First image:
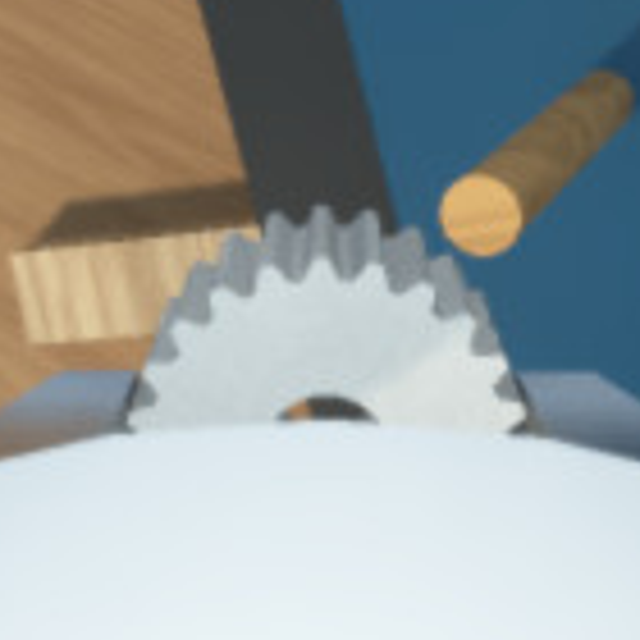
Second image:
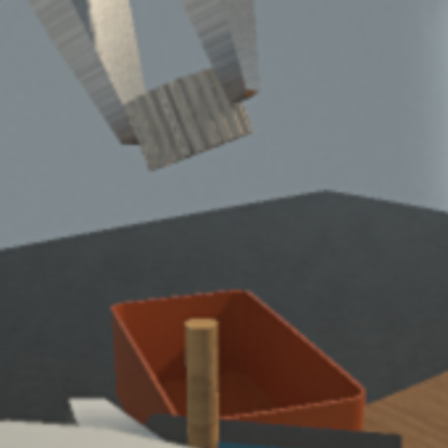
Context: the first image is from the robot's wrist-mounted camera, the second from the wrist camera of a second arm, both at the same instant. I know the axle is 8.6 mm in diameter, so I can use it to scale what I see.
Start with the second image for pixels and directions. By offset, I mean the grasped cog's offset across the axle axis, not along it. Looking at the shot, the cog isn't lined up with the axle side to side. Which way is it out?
Right
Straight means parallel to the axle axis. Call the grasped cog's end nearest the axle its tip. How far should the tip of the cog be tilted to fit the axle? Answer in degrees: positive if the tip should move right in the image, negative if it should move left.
-17.9°
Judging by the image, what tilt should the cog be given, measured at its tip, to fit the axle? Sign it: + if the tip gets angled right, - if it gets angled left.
-17.9°
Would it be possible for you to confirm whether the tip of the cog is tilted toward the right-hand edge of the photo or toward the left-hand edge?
It is tilted toward the right-hand edge.
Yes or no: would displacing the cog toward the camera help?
Yes
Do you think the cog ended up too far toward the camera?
No
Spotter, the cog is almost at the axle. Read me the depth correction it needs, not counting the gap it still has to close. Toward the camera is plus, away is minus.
+1.7 mm
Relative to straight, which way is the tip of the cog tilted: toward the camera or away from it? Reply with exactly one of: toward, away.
toward
